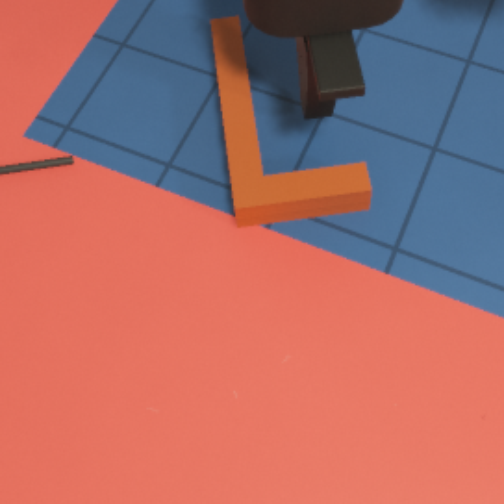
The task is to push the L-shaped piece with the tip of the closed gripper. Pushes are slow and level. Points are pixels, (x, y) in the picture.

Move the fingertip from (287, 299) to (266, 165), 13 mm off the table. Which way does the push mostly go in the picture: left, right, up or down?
up

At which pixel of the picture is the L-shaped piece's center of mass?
(260, 137)

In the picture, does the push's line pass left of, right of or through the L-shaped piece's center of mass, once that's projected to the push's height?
Through it

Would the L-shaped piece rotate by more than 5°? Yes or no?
No
